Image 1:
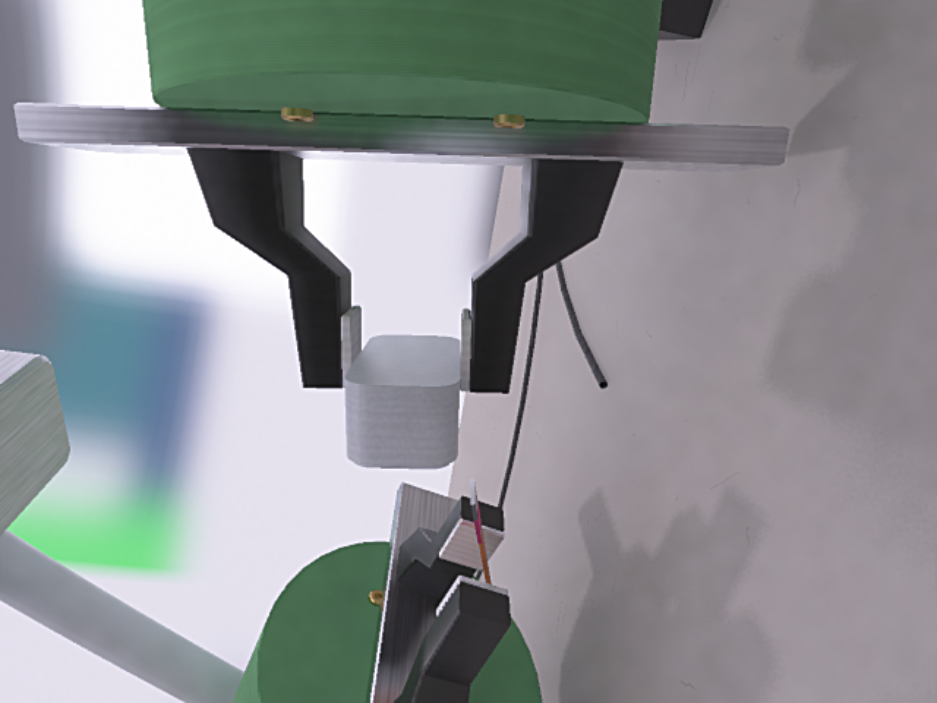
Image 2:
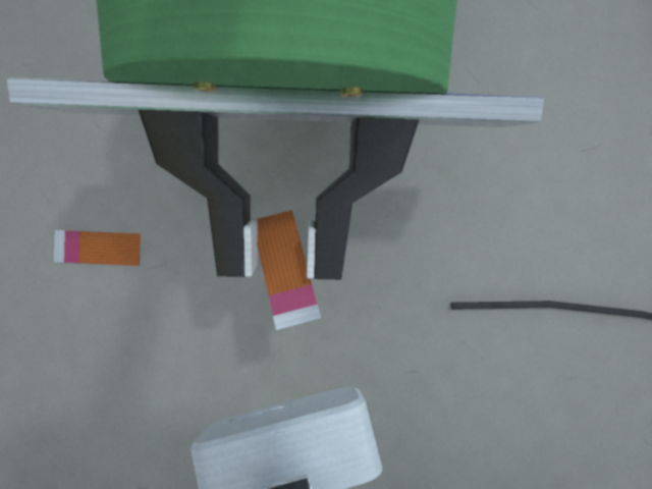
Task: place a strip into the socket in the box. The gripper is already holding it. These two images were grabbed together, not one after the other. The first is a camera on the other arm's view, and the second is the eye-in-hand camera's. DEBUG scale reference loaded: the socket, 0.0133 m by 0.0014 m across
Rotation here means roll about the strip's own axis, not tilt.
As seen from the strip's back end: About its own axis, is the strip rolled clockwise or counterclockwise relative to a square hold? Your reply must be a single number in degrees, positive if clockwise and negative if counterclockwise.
3
